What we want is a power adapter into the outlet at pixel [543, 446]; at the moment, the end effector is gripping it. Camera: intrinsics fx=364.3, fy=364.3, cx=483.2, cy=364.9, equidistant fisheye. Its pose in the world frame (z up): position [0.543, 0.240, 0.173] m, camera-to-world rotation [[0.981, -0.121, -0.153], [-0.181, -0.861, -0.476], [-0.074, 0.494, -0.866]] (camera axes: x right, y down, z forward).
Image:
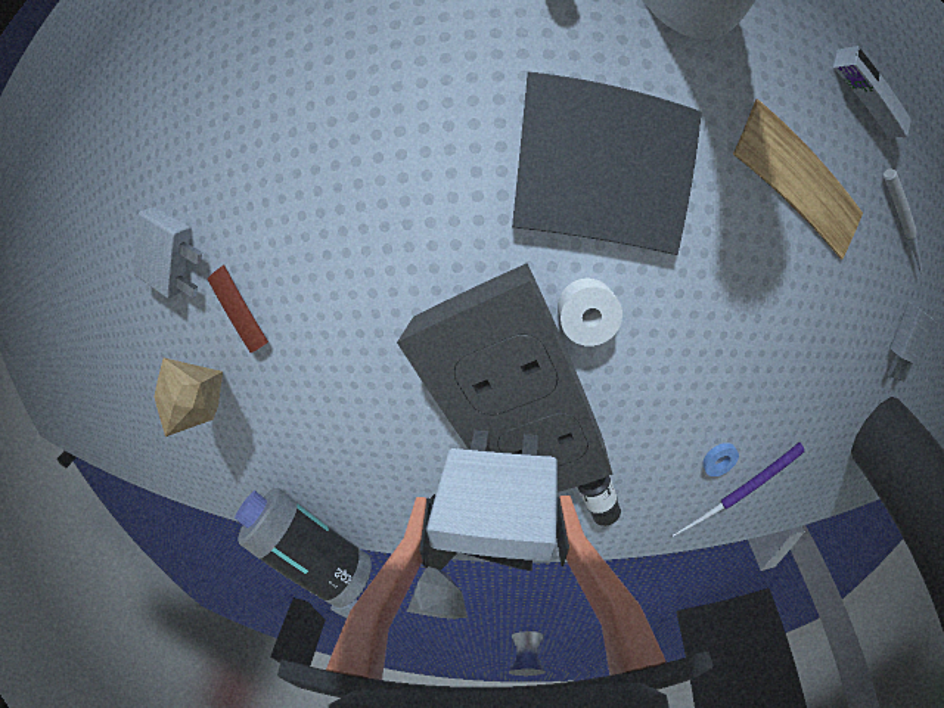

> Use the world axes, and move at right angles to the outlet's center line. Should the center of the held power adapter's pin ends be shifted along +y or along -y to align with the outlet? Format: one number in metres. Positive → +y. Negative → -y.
-0.0114

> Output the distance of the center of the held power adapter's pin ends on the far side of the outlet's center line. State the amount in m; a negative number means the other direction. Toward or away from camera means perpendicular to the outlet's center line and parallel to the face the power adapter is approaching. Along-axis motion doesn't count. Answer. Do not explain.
-0.0098

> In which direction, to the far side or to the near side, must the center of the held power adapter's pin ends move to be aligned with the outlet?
far side

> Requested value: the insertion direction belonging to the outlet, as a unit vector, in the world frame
[0.00, 0.00, -1.00]

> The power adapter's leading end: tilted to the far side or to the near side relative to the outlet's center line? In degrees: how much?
near side, 4°

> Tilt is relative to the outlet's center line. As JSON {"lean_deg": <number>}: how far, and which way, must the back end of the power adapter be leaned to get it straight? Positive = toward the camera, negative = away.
{"lean_deg": 4}

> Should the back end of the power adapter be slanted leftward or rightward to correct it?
It should be slanted rightward.

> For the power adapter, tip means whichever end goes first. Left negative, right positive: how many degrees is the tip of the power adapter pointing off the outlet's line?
4°

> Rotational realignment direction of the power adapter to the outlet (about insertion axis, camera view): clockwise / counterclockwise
counterclockwise

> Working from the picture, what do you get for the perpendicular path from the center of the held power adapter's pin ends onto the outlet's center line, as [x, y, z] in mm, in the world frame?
[16.0, -11.4, 0.0]

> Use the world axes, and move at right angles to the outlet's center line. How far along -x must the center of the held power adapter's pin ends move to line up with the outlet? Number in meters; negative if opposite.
-0.0160

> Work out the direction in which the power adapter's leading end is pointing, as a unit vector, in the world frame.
[0.08, 0.05, -1.00]

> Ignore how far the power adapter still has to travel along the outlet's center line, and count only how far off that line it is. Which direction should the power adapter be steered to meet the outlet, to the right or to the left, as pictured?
It should be steered to the right.

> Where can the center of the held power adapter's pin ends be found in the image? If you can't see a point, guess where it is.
[506, 435]

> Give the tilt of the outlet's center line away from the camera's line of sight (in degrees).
43°

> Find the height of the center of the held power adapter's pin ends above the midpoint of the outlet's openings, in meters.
0.0025 m

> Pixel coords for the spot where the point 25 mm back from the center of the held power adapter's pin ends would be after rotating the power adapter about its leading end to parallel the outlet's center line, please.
[504, 475]

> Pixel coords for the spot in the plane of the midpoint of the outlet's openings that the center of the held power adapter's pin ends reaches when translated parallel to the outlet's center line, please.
[506, 431]
